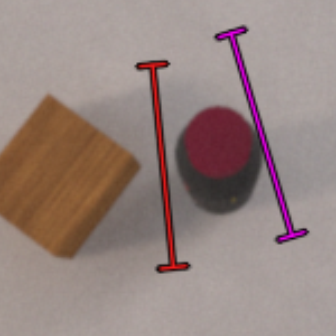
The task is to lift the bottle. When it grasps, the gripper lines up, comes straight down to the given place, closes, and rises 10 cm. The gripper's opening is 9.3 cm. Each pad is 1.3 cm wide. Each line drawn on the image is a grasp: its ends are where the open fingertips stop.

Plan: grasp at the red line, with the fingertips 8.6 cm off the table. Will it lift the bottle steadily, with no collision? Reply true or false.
false
